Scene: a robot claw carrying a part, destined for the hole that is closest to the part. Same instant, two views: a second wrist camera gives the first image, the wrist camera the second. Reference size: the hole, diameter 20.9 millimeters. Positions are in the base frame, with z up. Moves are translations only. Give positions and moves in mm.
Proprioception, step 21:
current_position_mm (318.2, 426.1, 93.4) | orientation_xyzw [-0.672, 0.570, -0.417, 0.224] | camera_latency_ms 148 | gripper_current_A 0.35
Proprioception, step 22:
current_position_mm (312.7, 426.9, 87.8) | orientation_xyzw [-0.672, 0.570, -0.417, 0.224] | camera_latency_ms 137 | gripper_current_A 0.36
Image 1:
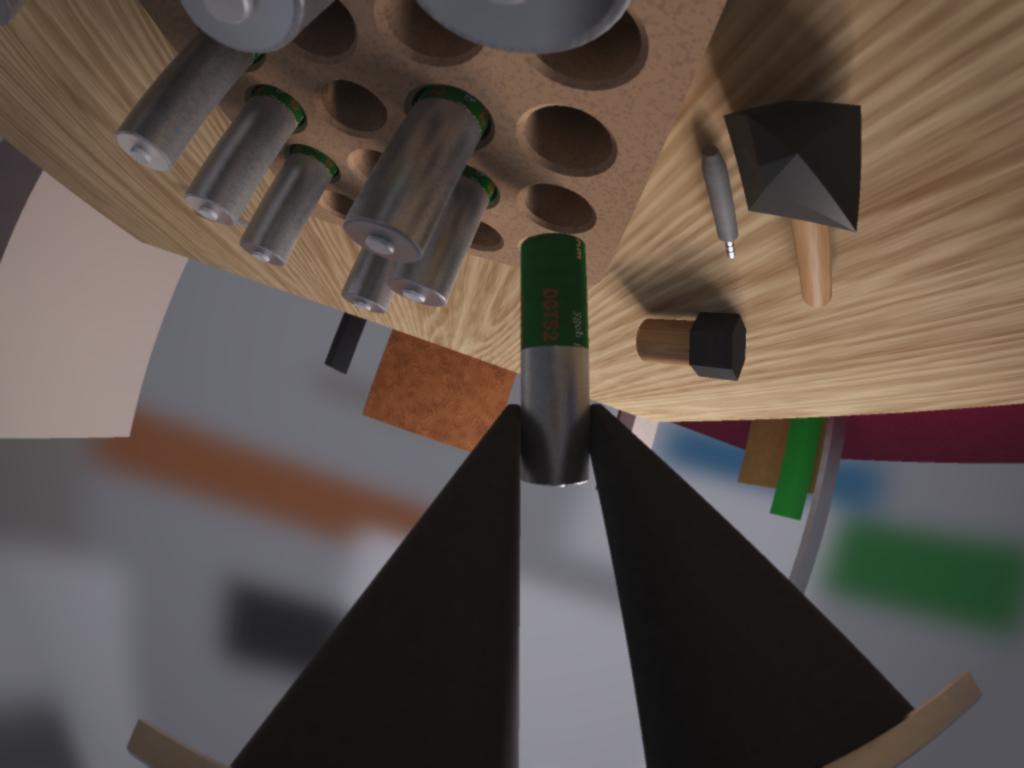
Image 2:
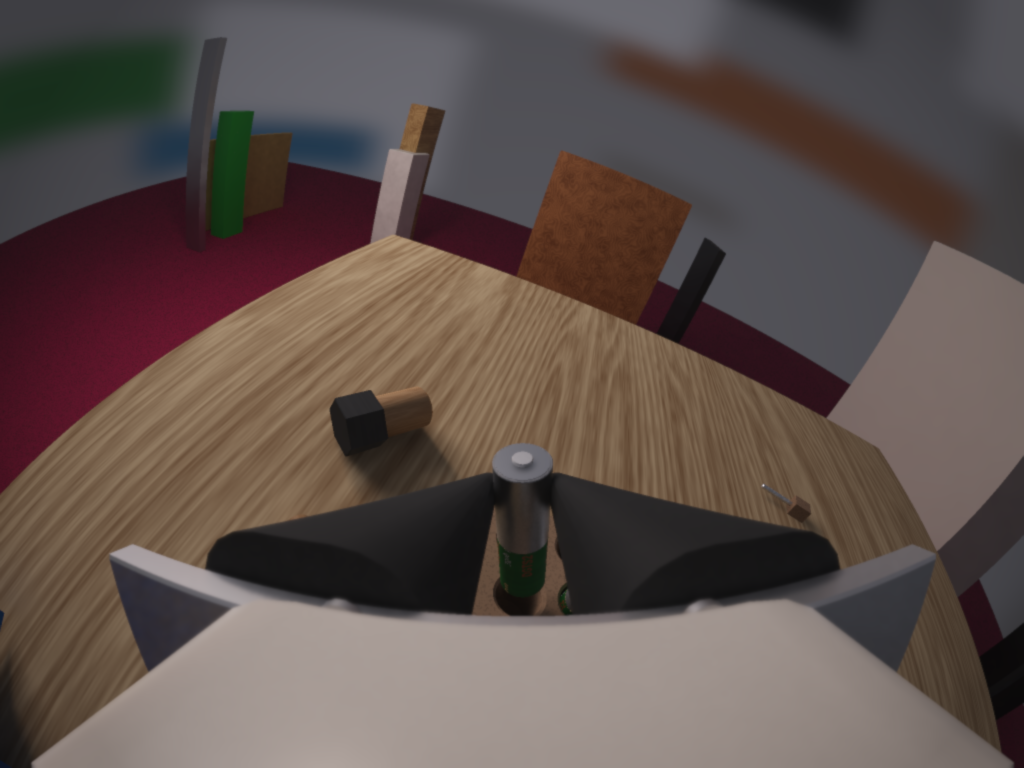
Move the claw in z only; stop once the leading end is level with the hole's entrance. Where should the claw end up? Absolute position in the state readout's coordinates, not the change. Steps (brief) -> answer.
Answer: Now at (312.7, 426.9, 87.8)
Move by (0.0, 0.0, -10.1)
x: 312.7 + 0.0 = 312.7
y: 426.9 + 0.0 = 426.9
z: 87.8 - 10.1 = 77.7
Final answer: (312.7, 426.9, 77.7)
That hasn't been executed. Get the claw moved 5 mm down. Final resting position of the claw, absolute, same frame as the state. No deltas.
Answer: (312.7, 426.9, 82.8)
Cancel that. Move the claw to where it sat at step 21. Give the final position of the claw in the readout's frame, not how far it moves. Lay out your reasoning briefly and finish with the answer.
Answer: Now at (312.7, 426.9, 87.8)
Move by (5.5, -0.8, 5.6)
x: 312.7 + 5.5 = 318.2
y: 426.9 - 0.8 = 426.1
z: 87.8 + 5.6 = 93.4
Final answer: (318.2, 426.1, 93.4)
